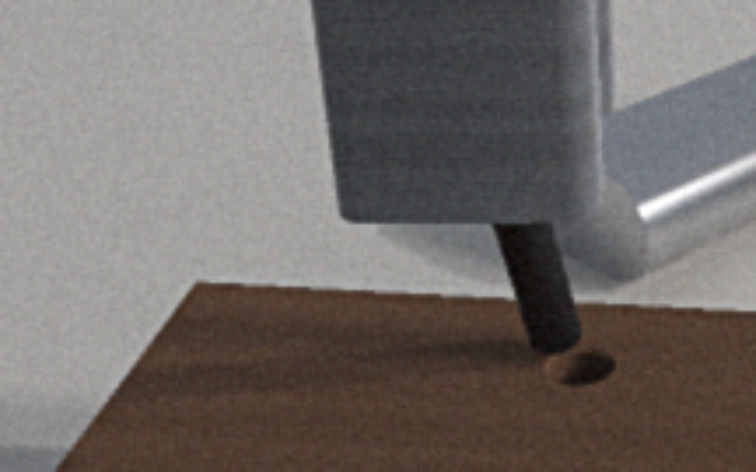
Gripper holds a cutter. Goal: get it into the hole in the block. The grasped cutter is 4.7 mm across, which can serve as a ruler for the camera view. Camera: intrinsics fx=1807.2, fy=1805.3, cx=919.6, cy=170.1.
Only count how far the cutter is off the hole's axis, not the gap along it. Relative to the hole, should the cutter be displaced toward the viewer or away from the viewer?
Toward the viewer

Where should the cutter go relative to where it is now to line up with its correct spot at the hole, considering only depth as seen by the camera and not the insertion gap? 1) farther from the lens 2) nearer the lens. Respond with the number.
2

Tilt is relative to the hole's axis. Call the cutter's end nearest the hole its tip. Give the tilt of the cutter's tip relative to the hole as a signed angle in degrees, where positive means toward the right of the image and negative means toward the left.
+8°

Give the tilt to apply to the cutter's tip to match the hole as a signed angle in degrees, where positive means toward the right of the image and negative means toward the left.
-8°

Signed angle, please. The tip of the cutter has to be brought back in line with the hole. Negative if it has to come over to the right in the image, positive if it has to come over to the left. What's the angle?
8°

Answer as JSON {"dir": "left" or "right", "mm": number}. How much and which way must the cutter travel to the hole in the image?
{"dir": "right", "mm": 1.9}

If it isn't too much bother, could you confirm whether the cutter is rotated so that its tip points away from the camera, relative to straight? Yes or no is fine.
Yes
